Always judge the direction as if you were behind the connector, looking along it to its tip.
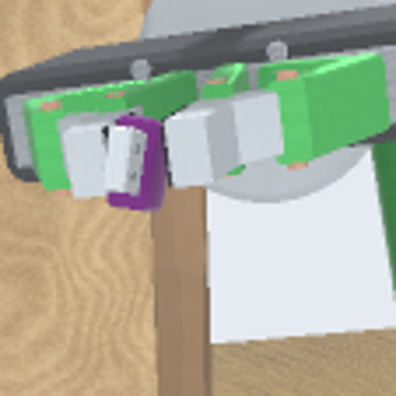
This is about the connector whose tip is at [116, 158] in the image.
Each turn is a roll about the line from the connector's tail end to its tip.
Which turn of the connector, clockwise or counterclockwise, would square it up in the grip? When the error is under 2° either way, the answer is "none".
clockwise
